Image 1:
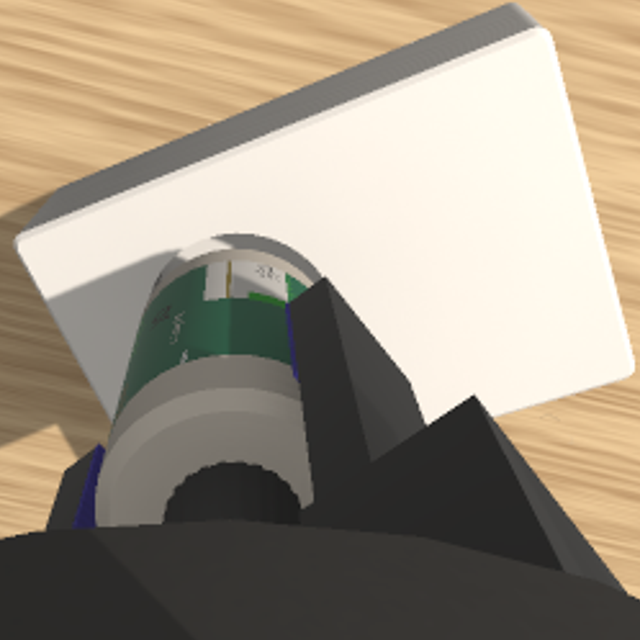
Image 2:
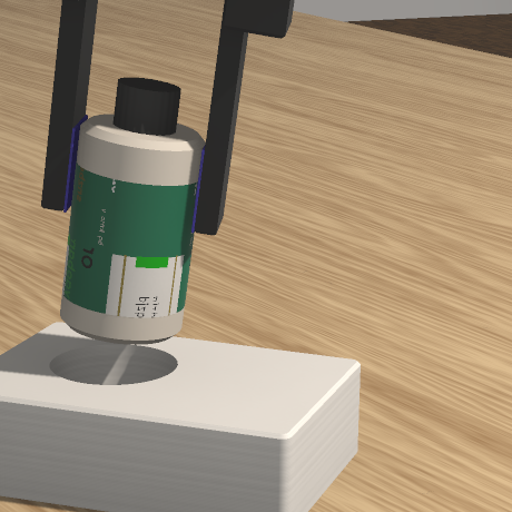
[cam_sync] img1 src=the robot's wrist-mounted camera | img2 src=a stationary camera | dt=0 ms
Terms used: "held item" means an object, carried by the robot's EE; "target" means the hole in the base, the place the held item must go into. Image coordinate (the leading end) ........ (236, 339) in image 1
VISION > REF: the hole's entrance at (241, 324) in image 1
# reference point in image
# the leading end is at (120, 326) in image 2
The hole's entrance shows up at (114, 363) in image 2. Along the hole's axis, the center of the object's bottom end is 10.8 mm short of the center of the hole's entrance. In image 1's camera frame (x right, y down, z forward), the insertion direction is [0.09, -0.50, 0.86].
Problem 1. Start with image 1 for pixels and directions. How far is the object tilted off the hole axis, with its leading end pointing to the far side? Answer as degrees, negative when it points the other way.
5
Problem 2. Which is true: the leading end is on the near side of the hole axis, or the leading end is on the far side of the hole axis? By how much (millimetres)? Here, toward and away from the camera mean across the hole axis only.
near side, 2 mm
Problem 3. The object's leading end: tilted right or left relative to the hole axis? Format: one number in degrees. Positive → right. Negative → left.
-5
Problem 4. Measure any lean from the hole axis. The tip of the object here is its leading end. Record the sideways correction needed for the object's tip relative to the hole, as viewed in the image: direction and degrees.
Right, 5°
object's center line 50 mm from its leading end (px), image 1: (234, 487)
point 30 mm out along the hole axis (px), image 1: (223, 406)
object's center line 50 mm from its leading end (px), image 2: (141, 155)
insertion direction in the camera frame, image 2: [-0.07, 0.95, 0.30]
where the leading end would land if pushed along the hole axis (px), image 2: (121, 362)
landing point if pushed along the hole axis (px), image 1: (242, 313)
